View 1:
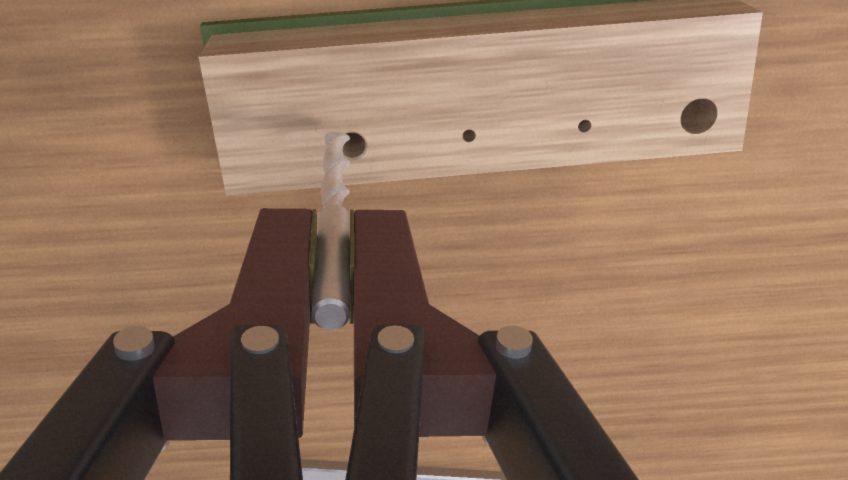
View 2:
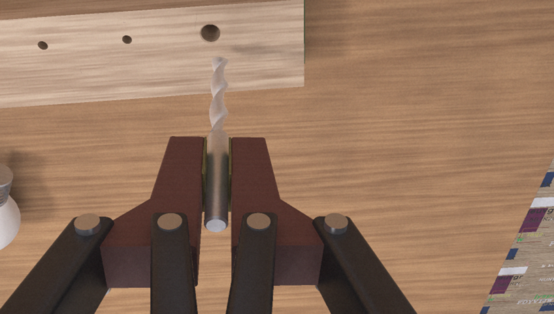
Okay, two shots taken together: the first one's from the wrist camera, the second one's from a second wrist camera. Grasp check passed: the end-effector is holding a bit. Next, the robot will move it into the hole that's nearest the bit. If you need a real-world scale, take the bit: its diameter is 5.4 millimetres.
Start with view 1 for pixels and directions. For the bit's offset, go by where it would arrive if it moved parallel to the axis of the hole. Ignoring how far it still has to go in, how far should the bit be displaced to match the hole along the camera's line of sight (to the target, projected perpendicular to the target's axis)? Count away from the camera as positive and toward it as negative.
+5.0 mm
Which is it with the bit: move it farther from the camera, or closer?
Move it farther from the camera, 5.0 mm.
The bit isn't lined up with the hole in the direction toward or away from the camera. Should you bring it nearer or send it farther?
Farther
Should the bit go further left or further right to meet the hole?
right
